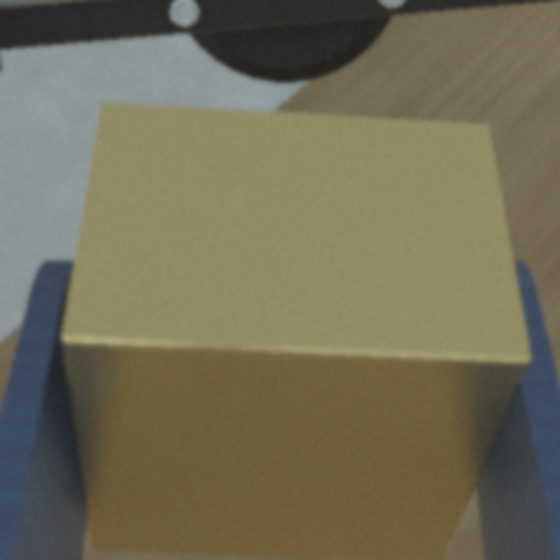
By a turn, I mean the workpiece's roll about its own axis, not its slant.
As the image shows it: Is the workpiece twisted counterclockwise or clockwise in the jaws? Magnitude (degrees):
Clockwise, 4°
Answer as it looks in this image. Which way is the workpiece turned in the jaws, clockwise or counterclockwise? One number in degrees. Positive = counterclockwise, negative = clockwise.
-4
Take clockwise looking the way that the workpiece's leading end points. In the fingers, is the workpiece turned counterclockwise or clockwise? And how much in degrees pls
Clockwise, 4°
